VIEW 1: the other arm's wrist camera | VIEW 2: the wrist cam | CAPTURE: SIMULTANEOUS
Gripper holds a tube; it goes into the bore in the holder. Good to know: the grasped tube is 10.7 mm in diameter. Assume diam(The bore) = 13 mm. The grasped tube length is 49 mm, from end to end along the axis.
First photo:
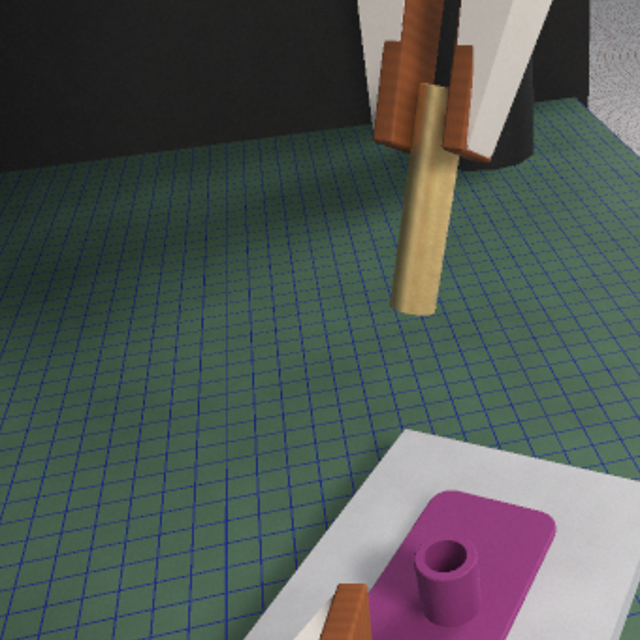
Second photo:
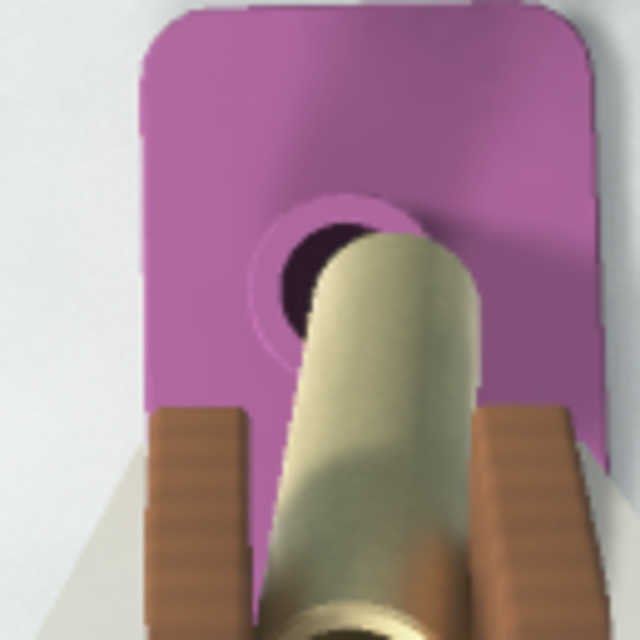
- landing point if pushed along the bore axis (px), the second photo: (347, 283)
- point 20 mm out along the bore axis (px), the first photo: (439, 507)
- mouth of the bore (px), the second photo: (347, 290)
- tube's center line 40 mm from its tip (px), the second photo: (364, 613)
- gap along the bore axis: 85.8 mm
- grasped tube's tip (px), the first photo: (412, 308)
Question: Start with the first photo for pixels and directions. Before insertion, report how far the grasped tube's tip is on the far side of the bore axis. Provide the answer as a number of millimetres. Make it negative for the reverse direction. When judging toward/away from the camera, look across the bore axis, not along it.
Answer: -0.5
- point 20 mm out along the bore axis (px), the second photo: (355, 295)
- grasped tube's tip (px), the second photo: (396, 310)
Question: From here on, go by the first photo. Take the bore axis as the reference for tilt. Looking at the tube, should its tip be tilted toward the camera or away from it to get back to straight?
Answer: away
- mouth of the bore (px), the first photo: (445, 556)
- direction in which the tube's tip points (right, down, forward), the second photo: [0.11, -0.24, 0.97]
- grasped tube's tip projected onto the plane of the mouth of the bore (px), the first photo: (444, 557)
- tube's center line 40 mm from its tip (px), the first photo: (438, 131)
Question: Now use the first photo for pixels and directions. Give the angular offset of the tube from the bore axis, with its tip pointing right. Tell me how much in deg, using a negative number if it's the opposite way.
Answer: -15
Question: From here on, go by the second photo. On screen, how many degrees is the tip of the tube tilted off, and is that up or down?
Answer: 21°, up
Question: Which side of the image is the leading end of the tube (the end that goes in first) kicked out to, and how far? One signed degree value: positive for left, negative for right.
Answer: -5°
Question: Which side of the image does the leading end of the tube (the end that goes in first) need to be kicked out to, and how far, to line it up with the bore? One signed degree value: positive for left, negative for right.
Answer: 5°
